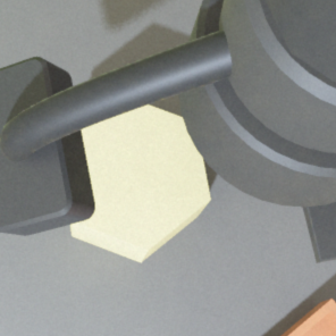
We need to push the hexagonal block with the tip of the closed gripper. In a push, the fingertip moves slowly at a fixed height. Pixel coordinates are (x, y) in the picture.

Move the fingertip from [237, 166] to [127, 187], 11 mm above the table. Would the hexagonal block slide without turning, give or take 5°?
Yes
